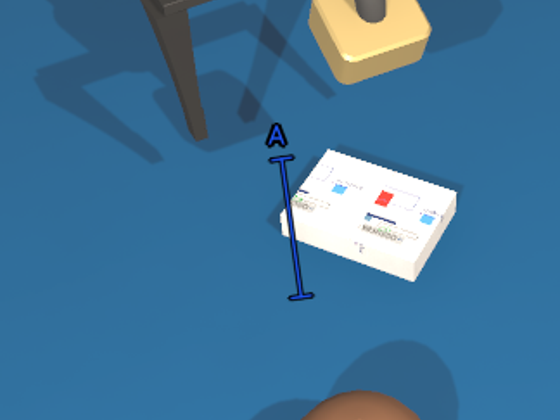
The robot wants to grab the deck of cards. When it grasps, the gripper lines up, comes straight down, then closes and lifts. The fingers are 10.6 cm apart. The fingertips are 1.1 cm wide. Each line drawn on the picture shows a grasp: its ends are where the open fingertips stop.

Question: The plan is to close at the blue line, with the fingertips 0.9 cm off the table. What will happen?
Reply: It slips out as the fingers close.
